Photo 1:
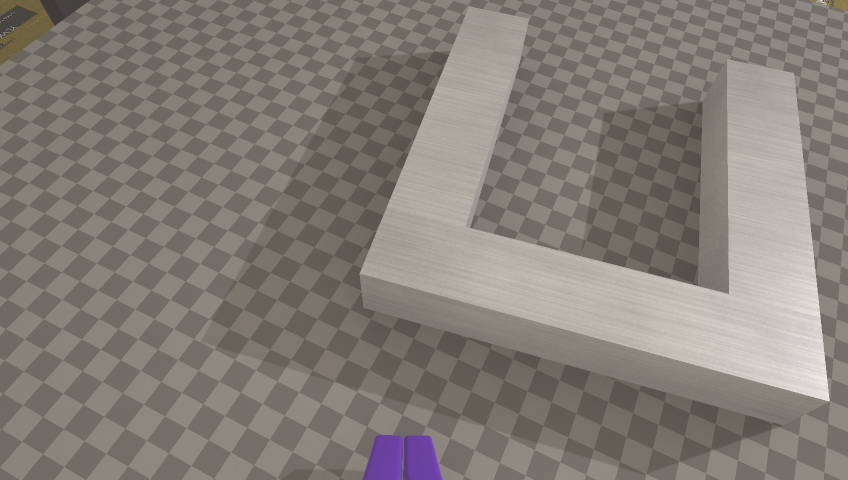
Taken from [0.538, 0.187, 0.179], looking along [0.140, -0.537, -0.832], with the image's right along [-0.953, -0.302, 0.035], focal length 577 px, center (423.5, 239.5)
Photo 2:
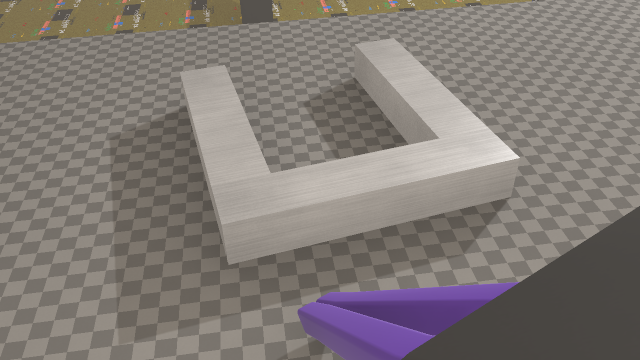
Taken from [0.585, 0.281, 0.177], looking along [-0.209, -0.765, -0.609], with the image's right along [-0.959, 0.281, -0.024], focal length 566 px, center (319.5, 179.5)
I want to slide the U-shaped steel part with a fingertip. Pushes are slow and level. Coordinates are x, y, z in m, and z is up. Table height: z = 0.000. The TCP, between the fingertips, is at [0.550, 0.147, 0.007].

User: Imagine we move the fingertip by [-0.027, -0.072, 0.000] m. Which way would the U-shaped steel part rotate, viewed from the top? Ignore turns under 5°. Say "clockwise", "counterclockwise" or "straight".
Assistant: straight
